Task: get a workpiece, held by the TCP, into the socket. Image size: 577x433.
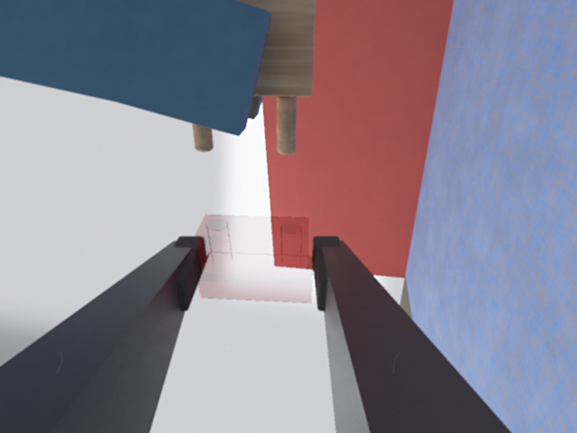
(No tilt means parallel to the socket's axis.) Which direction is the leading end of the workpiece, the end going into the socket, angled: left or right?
left
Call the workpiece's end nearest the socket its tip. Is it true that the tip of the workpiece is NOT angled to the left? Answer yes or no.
no
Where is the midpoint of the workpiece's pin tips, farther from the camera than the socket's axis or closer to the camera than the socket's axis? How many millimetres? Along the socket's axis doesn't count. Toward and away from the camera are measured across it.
farther, 2.4 mm
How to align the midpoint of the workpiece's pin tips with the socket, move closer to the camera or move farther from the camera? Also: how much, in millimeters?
closer, 2.4 mm
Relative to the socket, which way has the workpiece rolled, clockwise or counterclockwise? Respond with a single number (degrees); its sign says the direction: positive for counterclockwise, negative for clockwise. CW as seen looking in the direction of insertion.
-0.9
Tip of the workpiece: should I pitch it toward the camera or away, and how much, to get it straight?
Away, 7.9°
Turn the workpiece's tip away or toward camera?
away
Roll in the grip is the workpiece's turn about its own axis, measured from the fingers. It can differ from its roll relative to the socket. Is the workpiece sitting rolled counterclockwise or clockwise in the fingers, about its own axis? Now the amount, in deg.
counterclockwise, 0.1 degrees
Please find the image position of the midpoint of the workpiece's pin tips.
(245, 151)
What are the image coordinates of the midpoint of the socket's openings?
(253, 224)
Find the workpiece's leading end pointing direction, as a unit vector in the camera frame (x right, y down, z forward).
[-0.01, 0.90, 0.43]
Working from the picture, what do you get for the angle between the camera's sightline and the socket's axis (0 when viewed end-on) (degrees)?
55.2 degrees
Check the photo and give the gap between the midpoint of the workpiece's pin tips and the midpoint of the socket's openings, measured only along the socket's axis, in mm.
20.3 mm
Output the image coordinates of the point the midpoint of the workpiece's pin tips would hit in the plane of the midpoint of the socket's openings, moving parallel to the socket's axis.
(250, 220)
